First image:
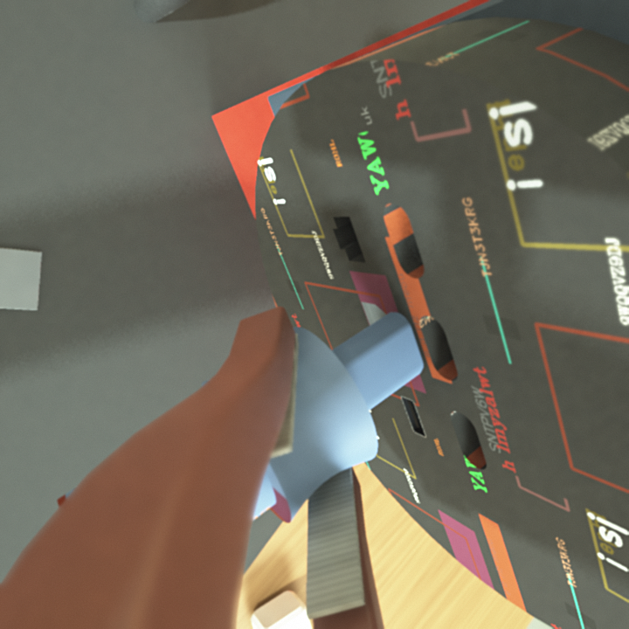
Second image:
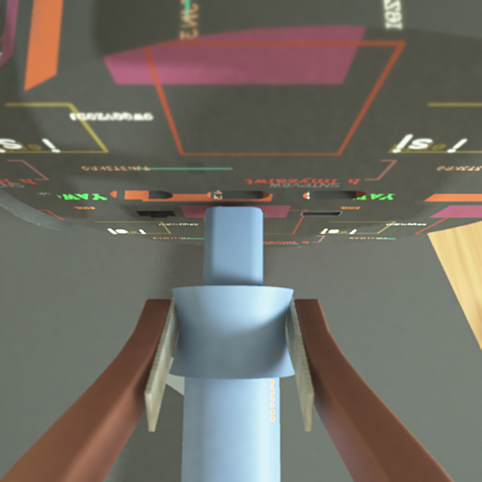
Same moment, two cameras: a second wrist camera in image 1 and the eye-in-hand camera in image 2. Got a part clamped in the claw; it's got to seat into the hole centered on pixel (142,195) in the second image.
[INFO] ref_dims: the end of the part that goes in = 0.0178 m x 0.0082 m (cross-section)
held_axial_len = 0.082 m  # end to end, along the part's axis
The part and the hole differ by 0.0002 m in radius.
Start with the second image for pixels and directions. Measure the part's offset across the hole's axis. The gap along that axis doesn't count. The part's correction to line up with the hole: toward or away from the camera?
Toward
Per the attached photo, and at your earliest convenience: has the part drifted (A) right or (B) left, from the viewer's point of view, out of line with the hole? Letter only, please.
A
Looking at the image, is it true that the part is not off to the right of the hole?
No
